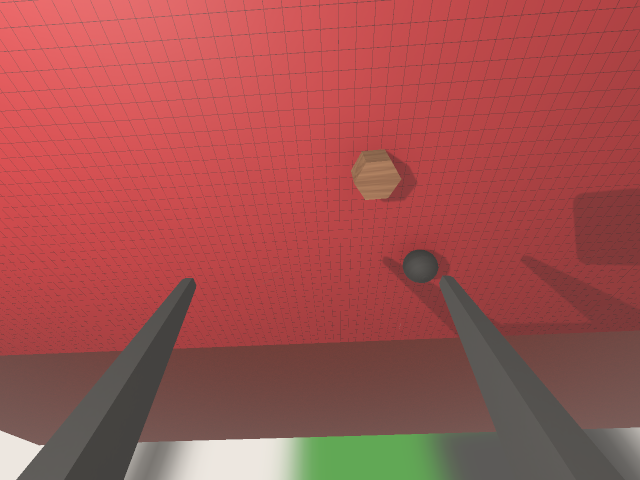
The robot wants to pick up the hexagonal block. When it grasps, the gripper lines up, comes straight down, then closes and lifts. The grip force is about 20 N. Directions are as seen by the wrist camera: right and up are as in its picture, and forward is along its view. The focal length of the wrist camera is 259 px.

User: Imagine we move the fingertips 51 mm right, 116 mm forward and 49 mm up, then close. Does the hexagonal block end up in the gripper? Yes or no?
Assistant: No

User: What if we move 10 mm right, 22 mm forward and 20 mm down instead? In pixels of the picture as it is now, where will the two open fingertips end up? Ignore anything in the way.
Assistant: [235, 314] and [440, 312]

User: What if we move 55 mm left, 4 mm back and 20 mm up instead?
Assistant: [55, 234] and [311, 232]

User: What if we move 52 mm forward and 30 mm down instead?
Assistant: [235, 315] and [402, 314]

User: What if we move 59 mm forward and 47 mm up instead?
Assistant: [238, 195] and [398, 194]

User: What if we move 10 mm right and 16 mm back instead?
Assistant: [201, 288] and [489, 286]

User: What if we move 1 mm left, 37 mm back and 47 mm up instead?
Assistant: [127, 134] and [497, 133]

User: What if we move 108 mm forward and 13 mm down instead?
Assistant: [256, 276] and [381, 275]

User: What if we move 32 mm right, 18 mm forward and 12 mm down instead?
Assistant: [276, 299] and [487, 297]
